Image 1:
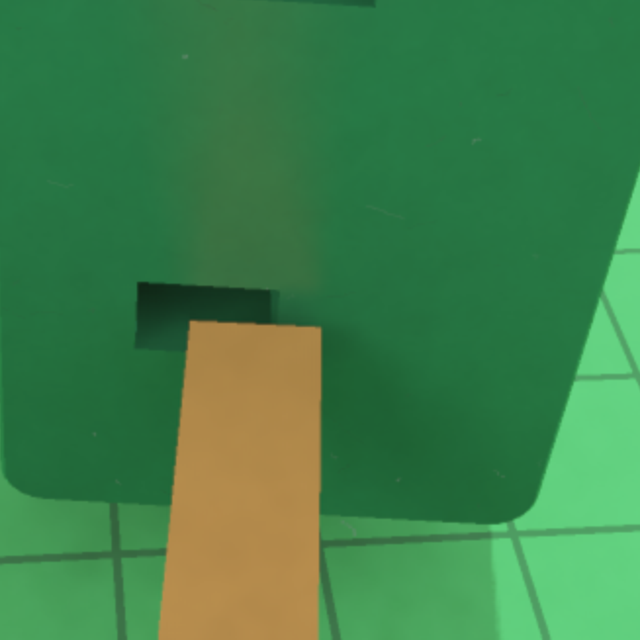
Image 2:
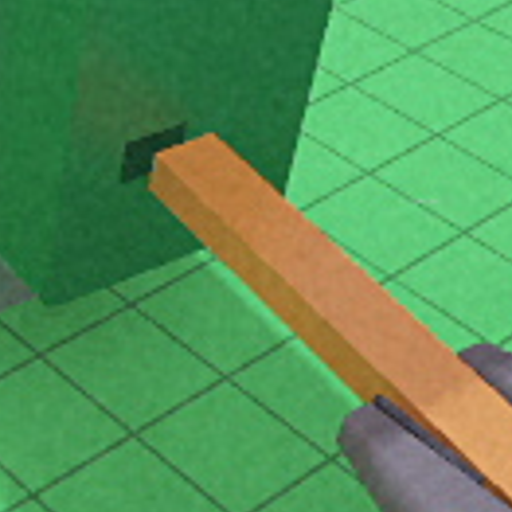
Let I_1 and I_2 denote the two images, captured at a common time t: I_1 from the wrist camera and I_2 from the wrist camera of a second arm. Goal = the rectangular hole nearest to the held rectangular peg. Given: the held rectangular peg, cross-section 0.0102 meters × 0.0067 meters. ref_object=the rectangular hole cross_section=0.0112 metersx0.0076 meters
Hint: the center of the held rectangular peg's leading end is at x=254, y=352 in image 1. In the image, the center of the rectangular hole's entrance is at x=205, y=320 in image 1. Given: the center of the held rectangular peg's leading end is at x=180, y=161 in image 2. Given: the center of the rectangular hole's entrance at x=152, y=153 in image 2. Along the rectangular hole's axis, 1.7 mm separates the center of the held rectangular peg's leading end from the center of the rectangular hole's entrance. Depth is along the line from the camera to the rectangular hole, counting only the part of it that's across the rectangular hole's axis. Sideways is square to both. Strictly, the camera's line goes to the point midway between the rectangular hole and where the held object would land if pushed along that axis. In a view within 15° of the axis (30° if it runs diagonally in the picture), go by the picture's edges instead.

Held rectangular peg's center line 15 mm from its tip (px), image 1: x=245, y=513
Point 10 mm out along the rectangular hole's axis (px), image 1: x=202, y=418
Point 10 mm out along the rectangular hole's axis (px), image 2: x=198, y=192
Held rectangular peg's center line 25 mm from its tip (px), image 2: x=293, y=268
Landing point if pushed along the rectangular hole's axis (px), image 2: x=172, y=154
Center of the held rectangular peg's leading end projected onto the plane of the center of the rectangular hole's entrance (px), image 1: x=254, y=336
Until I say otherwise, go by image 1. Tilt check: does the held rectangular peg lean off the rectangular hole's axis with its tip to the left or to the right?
Right
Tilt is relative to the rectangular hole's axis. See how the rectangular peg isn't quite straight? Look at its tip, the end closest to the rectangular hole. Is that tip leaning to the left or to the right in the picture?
Right
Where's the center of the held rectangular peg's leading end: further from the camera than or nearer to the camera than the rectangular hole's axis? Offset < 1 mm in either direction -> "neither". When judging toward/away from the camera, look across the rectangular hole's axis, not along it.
Further
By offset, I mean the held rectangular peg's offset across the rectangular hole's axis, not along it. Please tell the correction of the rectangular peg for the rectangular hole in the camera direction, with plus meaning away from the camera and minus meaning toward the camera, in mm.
-1.8 mm
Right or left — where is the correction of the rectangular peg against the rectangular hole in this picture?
Left
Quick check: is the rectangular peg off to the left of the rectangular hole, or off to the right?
It's off to the right.
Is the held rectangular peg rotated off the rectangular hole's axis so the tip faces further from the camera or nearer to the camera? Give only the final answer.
Nearer
